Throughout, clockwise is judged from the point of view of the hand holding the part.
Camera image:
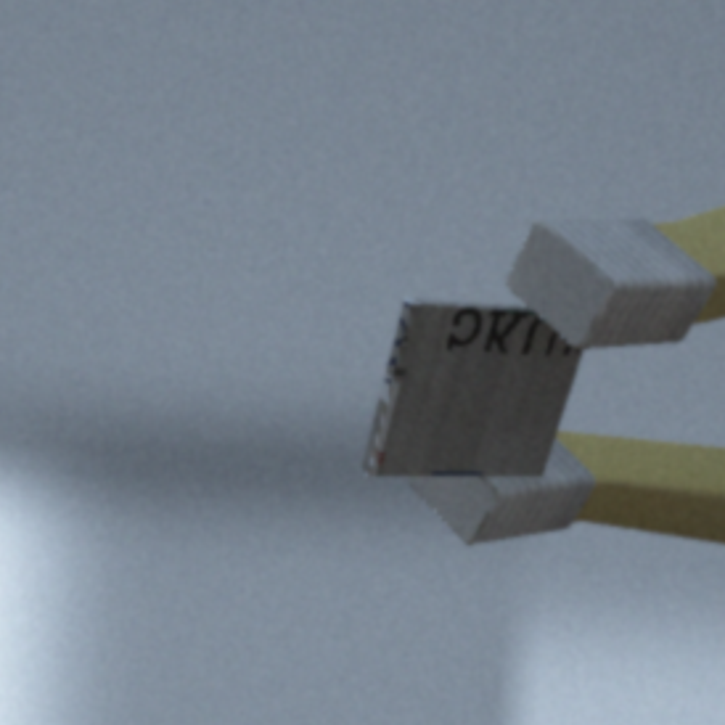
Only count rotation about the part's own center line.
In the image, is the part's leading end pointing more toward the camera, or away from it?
Toward
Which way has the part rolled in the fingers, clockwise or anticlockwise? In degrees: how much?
Clockwise, 15°
